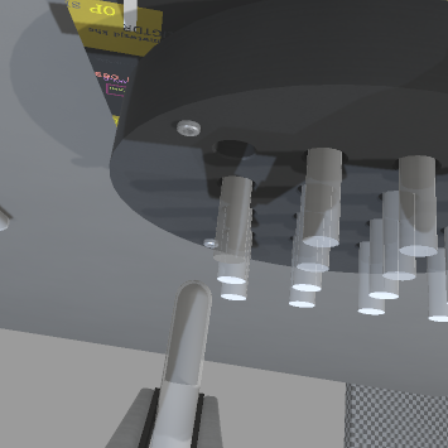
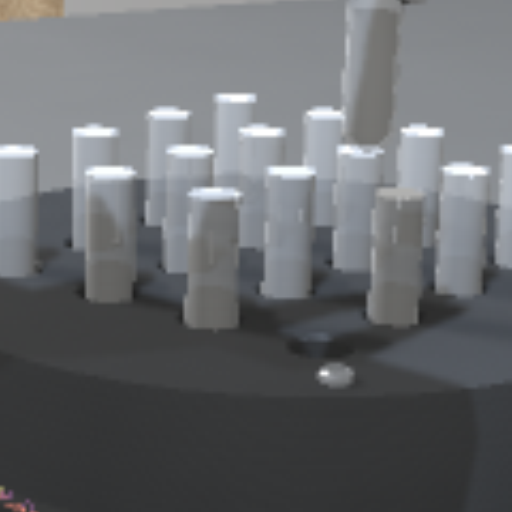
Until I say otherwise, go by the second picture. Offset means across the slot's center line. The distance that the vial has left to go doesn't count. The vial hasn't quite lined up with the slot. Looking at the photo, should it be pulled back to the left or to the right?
It should be pulled back to the left.

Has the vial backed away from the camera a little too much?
No

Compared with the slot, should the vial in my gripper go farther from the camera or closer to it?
It should go farther from the camera.

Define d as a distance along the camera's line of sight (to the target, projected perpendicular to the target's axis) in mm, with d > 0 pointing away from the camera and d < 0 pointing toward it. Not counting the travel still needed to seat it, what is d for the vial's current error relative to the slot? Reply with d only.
-1.3
